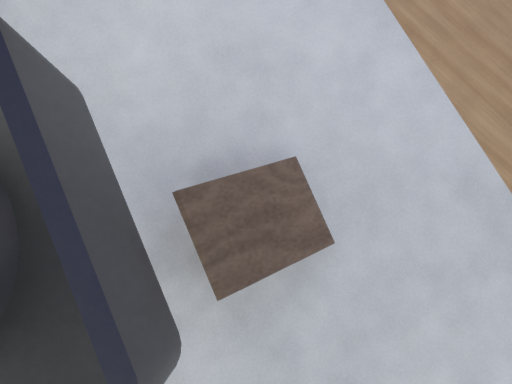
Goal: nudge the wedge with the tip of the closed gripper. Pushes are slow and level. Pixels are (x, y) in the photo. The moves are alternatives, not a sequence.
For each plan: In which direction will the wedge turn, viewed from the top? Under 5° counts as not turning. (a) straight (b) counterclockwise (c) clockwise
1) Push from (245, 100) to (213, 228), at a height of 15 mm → b
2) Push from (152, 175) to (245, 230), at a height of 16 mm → b
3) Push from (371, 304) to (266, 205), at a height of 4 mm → b
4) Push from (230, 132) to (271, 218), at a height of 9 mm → c
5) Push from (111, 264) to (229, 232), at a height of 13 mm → a
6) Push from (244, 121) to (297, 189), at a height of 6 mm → c
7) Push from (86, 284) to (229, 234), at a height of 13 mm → a
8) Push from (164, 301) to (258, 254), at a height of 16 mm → b
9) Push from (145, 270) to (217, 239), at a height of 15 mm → a
